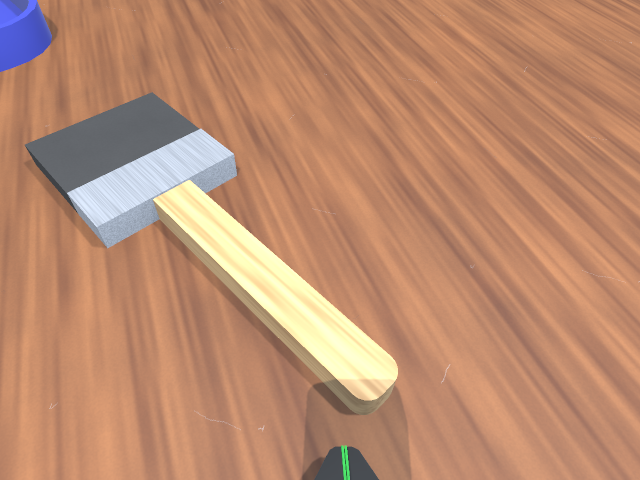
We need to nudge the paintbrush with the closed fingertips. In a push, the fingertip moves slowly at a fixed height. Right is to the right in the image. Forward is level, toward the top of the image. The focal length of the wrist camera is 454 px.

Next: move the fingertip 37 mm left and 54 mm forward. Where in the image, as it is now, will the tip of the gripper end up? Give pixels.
[234, 291]

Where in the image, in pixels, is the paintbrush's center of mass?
[171, 196]

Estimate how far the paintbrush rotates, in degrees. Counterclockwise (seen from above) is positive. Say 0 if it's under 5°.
0
